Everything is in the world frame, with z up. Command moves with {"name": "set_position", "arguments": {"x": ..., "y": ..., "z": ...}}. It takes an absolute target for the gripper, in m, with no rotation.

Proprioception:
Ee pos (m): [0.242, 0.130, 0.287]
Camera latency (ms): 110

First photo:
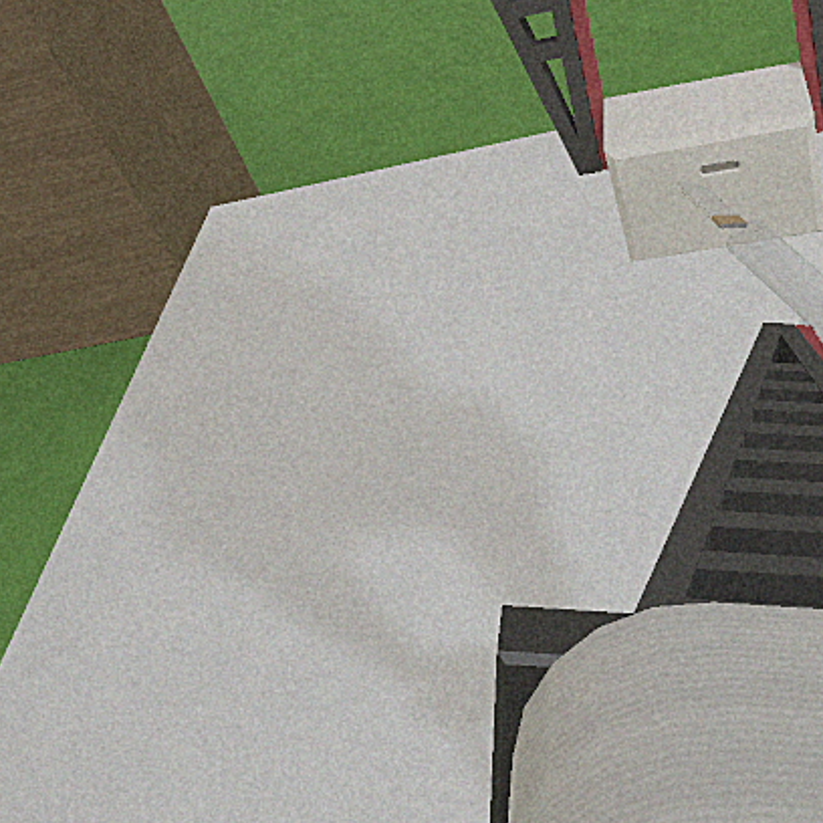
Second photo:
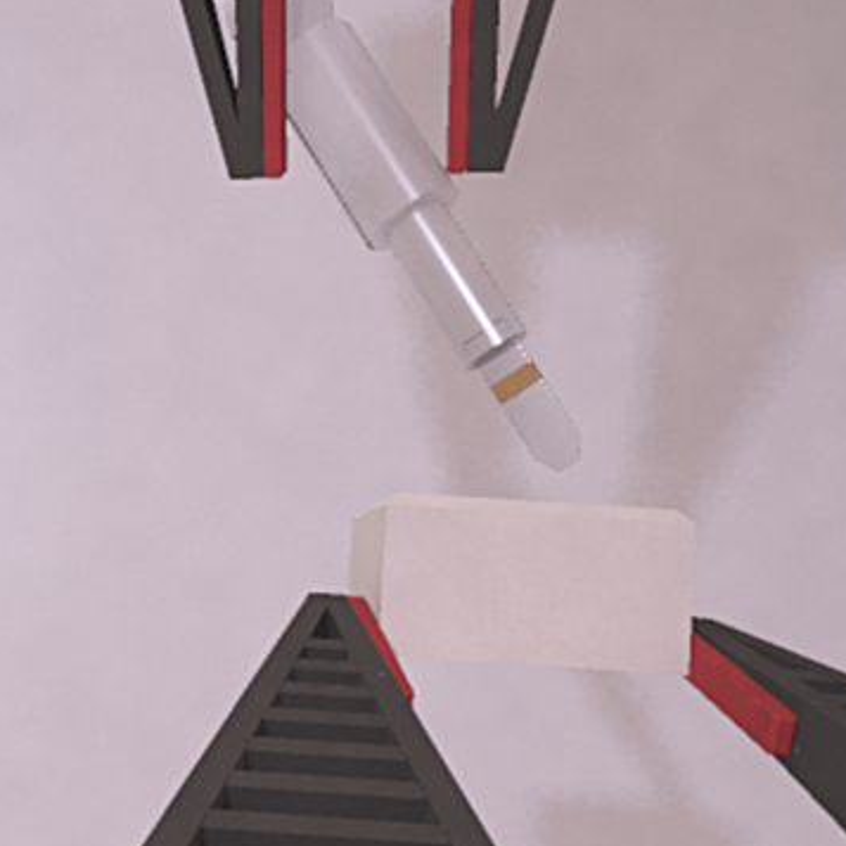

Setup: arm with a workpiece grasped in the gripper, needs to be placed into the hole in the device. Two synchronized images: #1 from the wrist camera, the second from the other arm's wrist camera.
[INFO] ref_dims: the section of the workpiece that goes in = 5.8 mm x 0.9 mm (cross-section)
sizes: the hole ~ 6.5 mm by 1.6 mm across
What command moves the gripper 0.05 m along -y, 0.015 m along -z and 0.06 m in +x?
{"name": "set_position", "arguments": {"x": 0.302, "y": 0.080, "z": 0.272}}
